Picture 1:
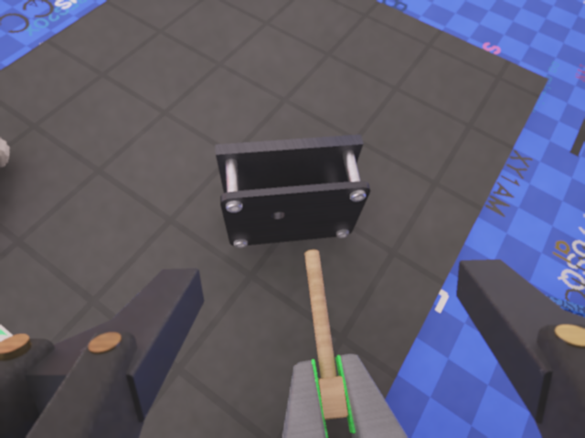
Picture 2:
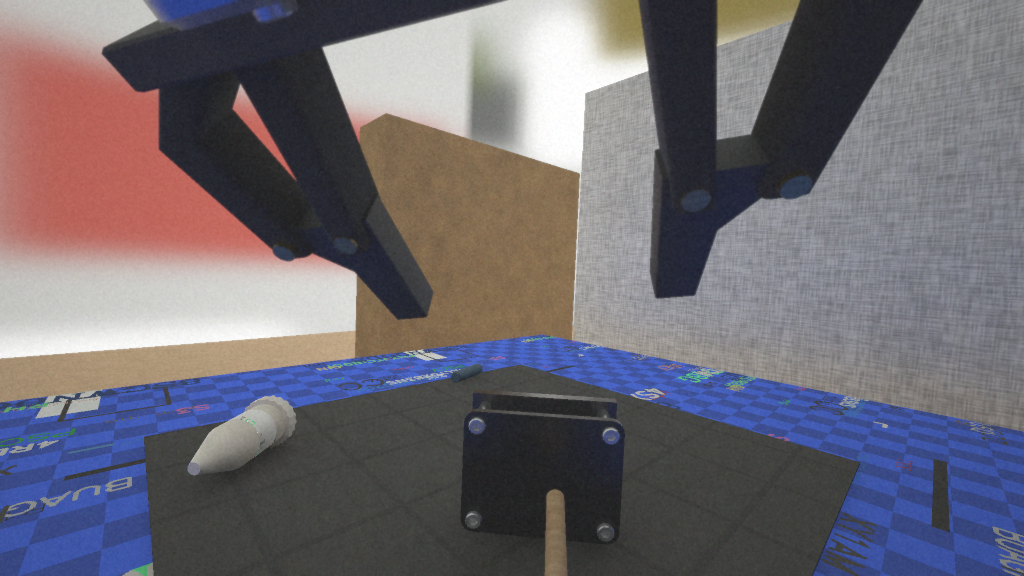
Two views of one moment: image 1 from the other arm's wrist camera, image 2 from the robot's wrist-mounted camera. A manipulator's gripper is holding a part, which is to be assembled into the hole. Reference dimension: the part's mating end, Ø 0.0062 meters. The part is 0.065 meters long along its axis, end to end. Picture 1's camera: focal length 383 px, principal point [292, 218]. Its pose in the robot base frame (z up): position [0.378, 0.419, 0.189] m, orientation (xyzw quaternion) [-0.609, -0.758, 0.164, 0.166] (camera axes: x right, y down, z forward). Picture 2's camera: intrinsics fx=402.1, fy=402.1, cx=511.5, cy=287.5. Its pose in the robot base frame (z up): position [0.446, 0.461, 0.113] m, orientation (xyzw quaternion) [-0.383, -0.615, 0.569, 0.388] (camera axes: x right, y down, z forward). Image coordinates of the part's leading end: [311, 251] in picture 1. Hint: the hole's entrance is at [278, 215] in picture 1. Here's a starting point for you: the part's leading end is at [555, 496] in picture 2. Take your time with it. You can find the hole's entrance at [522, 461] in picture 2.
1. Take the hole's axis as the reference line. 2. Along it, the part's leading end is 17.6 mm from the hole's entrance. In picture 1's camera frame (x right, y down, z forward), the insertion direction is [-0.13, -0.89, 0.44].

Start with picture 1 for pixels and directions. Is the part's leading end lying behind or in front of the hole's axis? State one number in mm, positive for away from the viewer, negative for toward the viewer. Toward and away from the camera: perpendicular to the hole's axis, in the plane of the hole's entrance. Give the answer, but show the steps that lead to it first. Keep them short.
Picture 1: leading end at [311, 251], hole at [278, 215]
Picture 2: leading end at [555, 496], hole at [522, 461]
Let g be the gap along the axis, d the offset away from picture 1's camera, and s the offset to the right in picture 1
s ≈ 12.4 mm
In picture 1 it looks 17.5 mm out along the axis: 0.89 g + 0.45 d - 0.02 s = 17.5
In picture 2 it looks 9.6 mm out along the axis: 0.44 g + 0.88 d - 0.18 s = 9.6
Solving: g = 17.6 mm, d = 4.7 mm
Final answer: 4.7
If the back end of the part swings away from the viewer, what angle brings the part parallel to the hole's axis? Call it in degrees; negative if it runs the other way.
-5
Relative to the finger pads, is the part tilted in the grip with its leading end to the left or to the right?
right
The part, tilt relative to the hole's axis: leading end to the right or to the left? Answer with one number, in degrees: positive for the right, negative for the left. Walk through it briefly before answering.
Leading end at [311, 251]
50 mm back along its center line: [328, 373]
If it were straight, that would be at [331, 372]
The difference has a component of 2.6 px to the left
At about 2.58 px/mm, that's 2.6 / 2.58 = 1.0 mm
Its back end leans asin(1.0 / 50) = 1° that way, so its leading end points to the right
Final answer: 1
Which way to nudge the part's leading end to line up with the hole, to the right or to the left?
left
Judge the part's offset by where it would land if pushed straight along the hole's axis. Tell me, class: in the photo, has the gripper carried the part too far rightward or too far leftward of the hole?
It has carried it too far rightward.
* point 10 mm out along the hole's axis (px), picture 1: [280, 235]
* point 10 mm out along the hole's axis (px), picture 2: [520, 474]
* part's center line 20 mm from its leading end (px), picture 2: [555, 539]
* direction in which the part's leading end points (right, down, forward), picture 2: [0.10, -0.13, 0.99]
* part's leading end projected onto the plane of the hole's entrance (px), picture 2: [554, 471]
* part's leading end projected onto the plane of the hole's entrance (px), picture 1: [305, 216]
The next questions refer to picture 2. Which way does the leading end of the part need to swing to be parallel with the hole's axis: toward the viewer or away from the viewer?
away
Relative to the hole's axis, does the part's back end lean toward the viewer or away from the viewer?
away
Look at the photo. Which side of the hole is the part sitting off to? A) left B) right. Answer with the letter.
B
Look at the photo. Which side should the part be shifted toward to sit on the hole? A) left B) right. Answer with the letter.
A
